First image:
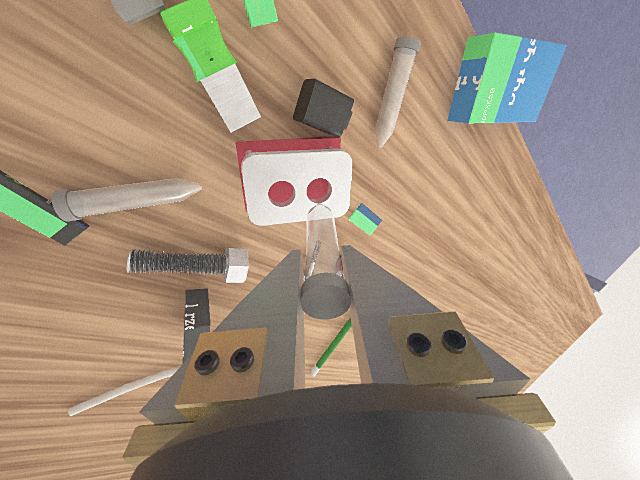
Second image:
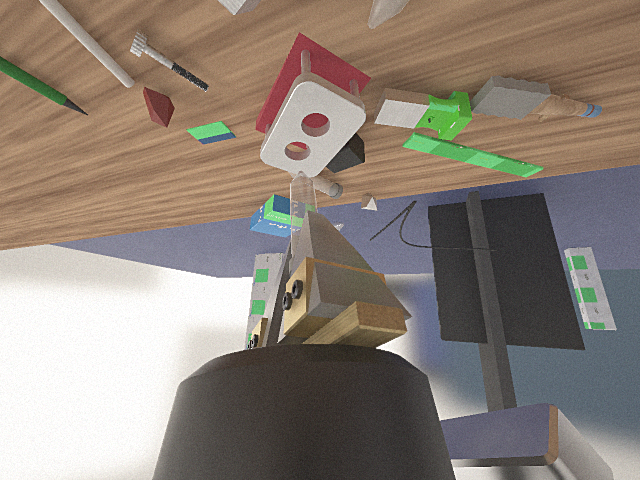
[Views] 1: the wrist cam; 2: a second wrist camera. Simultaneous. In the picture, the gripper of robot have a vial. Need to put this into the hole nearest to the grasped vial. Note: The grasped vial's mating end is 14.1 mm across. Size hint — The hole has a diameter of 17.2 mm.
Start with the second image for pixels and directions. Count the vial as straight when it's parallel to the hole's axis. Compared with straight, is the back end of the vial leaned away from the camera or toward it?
Toward the camera
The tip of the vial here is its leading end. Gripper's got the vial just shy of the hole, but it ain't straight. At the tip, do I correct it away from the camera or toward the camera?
Toward
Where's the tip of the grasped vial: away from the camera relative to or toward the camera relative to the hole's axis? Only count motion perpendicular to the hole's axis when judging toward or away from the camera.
Toward
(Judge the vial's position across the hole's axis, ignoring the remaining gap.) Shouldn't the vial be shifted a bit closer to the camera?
No
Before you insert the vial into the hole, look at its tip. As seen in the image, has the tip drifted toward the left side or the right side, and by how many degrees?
The left side, 2.3 degrees
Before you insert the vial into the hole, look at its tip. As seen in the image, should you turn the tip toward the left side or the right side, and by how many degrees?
The right side, 2.3 degrees
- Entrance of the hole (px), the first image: (319, 191)
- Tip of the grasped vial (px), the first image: (319, 206)
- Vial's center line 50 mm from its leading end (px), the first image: (323, 263)
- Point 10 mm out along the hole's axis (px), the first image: (323, 196)
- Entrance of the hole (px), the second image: (297, 151)
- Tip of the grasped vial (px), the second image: (301, 173)
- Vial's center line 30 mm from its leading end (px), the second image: (303, 208)
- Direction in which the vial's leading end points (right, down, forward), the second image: [-0.09, -0.77, 0.63]
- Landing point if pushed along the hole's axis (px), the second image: (300, 145)
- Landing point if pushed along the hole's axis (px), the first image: (310, 192)
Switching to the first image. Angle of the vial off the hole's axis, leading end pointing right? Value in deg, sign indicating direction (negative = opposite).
13.3
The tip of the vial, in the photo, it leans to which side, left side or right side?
right
